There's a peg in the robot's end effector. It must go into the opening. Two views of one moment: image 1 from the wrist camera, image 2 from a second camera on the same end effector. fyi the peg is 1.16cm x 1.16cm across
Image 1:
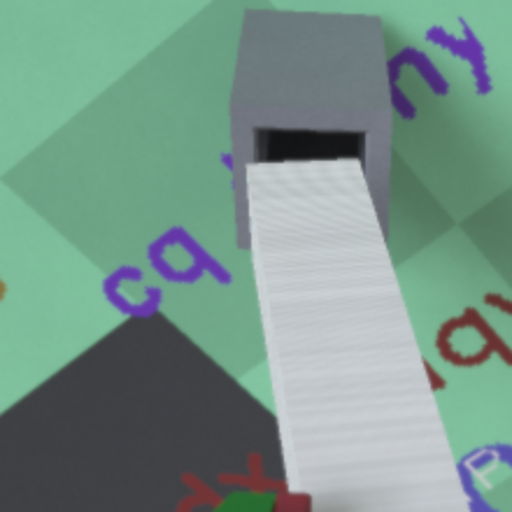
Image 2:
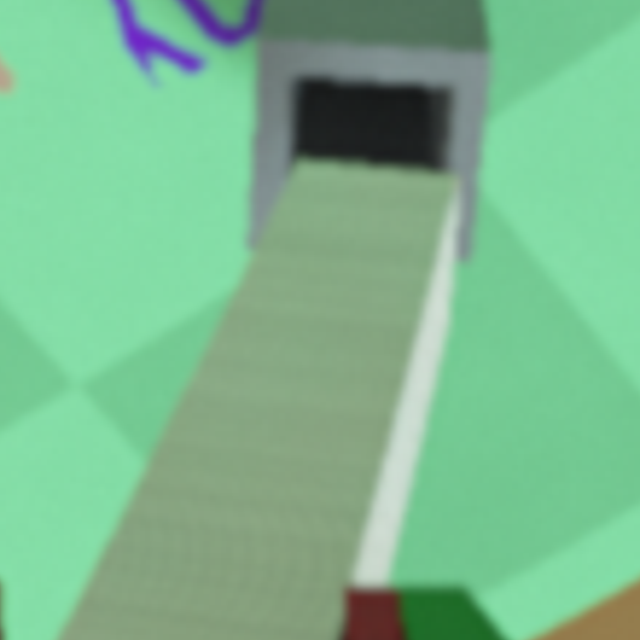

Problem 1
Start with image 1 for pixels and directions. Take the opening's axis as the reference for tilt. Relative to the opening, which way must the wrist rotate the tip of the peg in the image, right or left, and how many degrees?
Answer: Right, 7 degrees
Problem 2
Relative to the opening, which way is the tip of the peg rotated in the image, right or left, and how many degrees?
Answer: Left, 7 degrees
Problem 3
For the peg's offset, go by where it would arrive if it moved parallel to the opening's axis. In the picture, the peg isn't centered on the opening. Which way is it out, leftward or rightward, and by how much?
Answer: Leftward, 1 mm
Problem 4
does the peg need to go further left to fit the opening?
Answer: no
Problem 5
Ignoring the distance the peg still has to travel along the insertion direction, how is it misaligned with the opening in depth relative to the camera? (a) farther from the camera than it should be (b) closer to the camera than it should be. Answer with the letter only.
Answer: b
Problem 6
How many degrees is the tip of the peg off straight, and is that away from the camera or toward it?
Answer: 3°, toward the camera
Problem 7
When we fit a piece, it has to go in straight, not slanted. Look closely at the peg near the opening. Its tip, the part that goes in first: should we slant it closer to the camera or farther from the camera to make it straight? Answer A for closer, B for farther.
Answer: B
